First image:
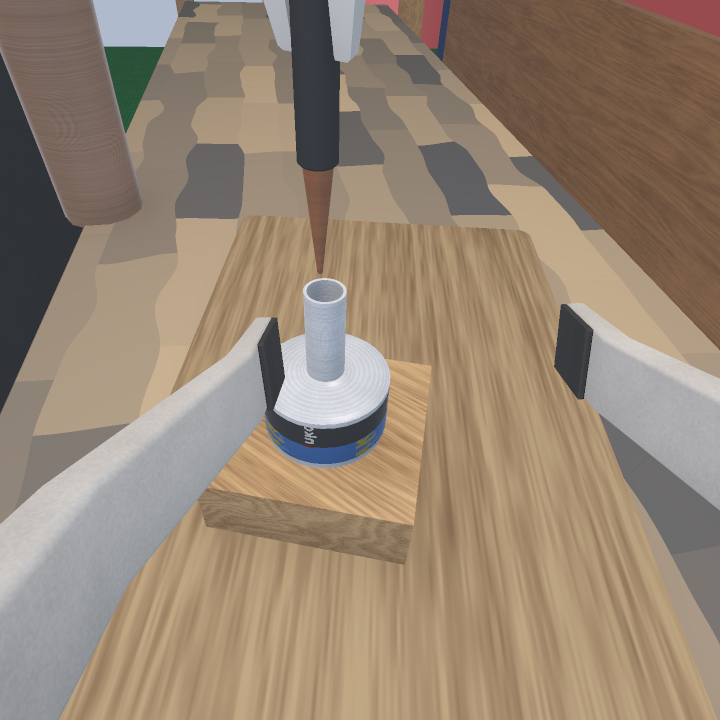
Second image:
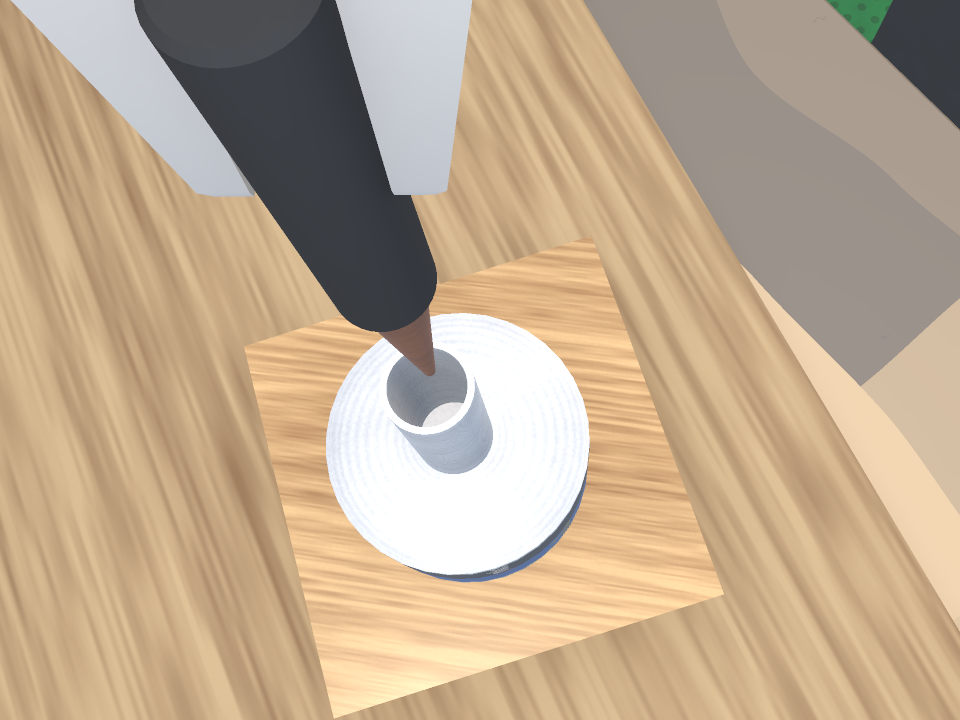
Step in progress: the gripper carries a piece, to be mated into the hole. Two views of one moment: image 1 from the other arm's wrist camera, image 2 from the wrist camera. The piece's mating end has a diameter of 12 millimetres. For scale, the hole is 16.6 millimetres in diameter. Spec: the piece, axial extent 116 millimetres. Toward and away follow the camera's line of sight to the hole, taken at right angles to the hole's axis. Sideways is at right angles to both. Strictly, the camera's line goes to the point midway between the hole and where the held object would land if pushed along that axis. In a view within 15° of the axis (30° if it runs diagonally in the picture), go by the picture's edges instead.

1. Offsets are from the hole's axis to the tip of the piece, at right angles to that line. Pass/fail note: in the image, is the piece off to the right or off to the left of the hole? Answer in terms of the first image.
Off to the left
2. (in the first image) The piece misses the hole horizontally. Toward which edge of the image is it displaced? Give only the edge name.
left
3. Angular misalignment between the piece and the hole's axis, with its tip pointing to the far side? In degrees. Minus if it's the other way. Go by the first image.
0
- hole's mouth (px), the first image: (324, 290)
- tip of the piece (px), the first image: (320, 272)
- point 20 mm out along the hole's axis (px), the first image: (324, 252)
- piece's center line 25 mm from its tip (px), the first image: (319, 219)
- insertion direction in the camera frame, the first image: [-0.04, 0.72, 0.69]
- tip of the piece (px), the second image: (429, 370)
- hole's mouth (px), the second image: (426, 387)
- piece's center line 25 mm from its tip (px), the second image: (409, 330)
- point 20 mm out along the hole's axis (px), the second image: (411, 359)
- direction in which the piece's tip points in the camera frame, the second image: [0.09, 0.28, 0.96]
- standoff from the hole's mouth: 9.6 mm
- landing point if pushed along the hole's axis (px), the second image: (436, 382)
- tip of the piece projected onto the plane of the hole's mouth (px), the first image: (320, 290)
